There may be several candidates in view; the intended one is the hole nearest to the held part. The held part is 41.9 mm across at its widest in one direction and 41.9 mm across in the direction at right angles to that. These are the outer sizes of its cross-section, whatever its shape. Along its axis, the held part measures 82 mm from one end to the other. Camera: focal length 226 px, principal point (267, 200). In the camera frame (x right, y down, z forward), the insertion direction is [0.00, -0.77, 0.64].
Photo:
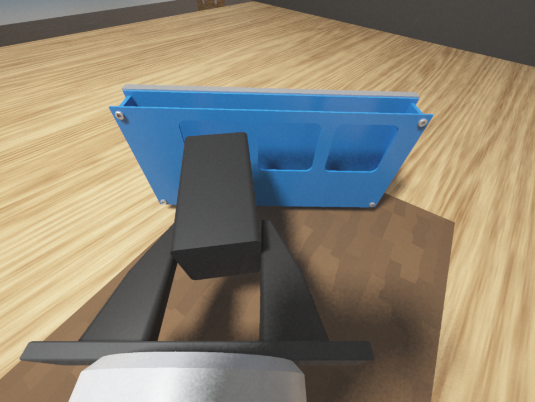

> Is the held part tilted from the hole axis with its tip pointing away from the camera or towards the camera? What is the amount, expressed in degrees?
1° towards

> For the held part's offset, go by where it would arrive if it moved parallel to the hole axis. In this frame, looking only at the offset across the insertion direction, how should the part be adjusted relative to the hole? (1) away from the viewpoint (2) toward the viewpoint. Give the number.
1

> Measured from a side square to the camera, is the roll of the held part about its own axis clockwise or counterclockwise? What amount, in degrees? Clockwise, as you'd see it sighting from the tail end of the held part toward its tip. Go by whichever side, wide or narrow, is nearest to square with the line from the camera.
8° counterclockwise

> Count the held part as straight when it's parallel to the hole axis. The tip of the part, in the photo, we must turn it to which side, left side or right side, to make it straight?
right

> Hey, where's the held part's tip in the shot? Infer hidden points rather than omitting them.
(220, 157)

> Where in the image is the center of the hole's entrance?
(214, 147)

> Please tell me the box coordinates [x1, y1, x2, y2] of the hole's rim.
[176, 120, 245, 170]

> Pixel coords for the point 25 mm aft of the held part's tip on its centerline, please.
(221, 182)

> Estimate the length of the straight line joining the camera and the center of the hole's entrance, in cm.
19.0 cm

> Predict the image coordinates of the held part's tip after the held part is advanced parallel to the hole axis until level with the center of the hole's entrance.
(223, 144)
